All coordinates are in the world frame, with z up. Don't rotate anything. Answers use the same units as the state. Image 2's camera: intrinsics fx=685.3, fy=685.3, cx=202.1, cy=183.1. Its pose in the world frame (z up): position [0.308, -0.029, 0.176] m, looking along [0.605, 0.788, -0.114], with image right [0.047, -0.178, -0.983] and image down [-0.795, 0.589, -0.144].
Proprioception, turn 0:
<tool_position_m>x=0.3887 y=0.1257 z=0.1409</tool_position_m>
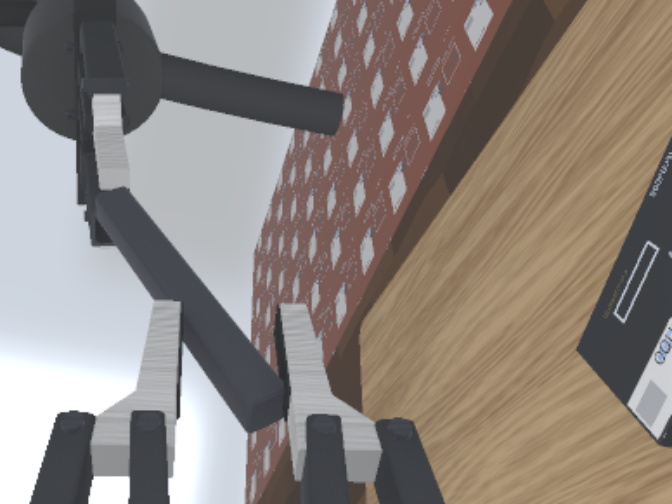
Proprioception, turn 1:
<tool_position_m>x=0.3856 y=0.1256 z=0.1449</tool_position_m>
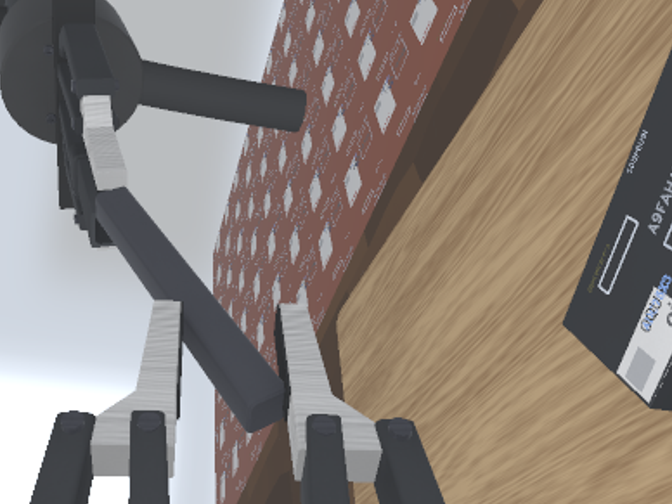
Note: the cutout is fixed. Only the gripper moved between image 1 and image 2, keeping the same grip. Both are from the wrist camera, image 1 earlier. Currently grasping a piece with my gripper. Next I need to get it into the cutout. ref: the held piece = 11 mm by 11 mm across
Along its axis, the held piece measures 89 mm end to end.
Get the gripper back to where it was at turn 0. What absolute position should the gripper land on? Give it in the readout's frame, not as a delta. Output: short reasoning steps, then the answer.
Now at x=0.3856 y=0.1256 z=0.1449
Move by x=0.0031 y=0.0001 z=-0.0040
x: 0.3856 + 0.0031 = 0.3887
y: 0.1256 + 0.0001 = 0.1257
z: 0.1449 - 0.0040 = 0.1409
So: x=0.3887 y=0.1257 z=0.1409
